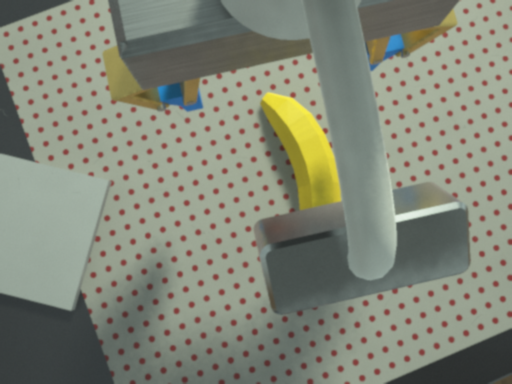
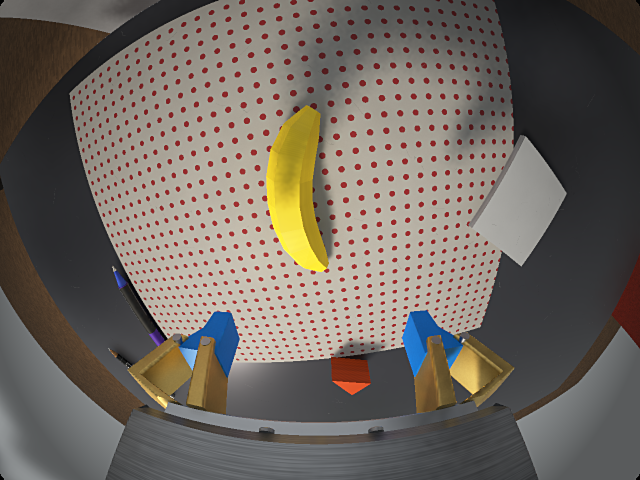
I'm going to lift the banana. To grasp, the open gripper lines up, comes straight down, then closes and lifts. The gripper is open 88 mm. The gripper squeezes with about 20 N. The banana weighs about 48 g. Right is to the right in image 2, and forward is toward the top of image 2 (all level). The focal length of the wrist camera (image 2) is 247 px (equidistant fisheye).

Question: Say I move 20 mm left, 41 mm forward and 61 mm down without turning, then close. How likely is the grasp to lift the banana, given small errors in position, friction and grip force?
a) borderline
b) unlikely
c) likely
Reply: a
